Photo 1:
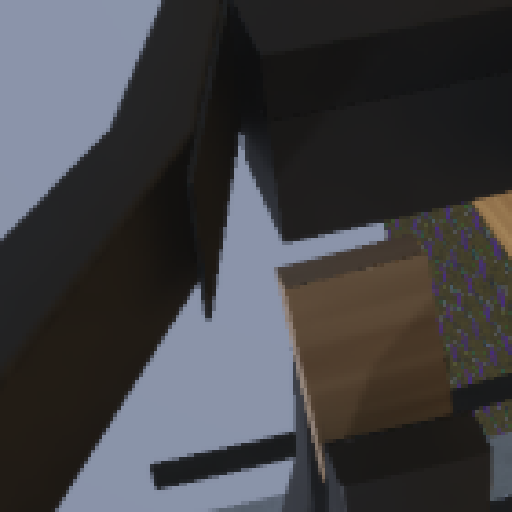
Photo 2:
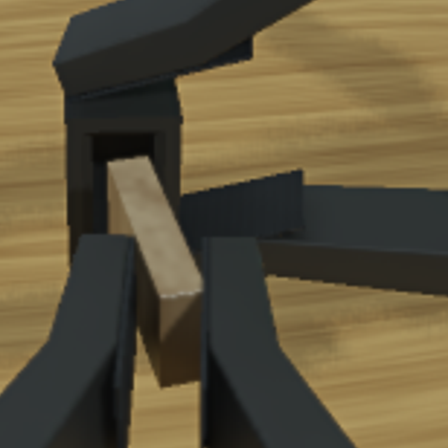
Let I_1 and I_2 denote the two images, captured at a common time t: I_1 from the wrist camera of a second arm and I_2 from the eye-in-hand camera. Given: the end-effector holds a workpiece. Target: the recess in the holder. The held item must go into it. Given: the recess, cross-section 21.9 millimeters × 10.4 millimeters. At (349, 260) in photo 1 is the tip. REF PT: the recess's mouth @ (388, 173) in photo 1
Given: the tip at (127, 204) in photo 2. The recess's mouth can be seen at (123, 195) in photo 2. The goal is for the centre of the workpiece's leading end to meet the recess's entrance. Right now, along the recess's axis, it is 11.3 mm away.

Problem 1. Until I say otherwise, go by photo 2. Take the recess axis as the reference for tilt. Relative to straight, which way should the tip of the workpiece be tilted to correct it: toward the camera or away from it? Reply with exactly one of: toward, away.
away
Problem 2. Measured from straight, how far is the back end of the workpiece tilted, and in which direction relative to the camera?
3°, away from the camera
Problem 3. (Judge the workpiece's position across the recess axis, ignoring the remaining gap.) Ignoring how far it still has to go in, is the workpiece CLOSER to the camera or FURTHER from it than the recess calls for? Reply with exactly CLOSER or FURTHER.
CLOSER
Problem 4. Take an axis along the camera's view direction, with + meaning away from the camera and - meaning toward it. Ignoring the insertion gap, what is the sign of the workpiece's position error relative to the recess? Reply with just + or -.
-
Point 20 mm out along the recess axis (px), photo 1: (399, 304)
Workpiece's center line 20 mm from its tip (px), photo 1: (376, 394)
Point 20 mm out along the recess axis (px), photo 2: (130, 266)
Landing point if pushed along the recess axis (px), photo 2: (124, 166)
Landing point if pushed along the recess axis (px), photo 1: (342, 184)
